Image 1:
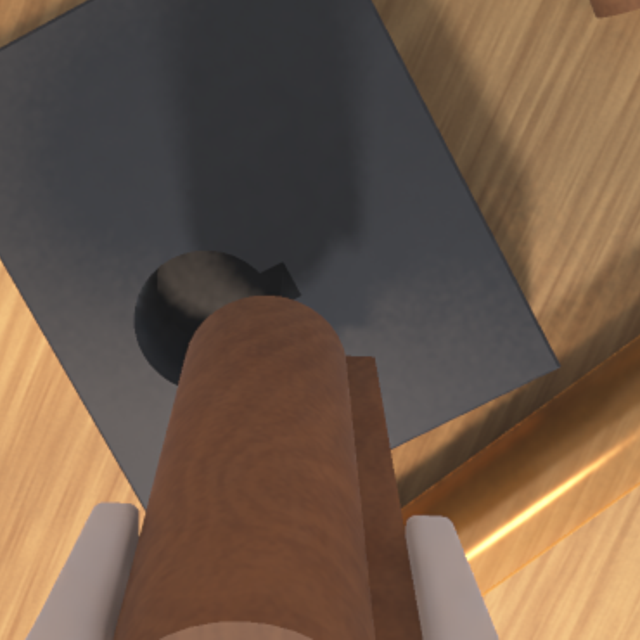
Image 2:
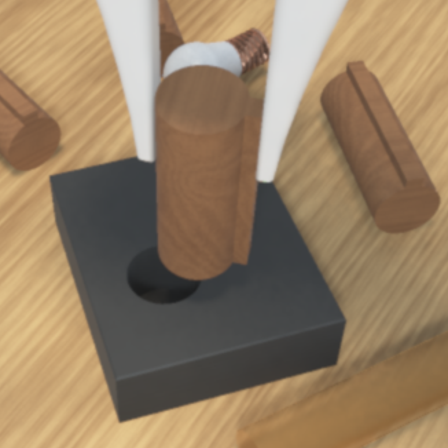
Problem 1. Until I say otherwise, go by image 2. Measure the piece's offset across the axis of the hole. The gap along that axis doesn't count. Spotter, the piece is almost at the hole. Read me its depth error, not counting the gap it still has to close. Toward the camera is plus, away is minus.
+3.6 mm

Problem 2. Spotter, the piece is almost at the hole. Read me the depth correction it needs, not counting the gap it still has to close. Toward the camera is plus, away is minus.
-3.6 mm

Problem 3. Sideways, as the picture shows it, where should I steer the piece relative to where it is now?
Further left

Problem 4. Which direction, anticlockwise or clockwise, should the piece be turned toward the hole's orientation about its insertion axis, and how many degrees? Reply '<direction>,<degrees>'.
anticlockwise,31

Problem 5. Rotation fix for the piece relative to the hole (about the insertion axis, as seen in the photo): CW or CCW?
CCW

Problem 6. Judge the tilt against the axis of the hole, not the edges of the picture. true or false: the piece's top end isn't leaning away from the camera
true

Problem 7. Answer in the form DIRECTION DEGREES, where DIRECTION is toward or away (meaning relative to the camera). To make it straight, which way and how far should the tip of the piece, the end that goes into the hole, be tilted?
toward 6

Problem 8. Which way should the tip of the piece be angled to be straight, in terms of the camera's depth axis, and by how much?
Toward the camera, 6°
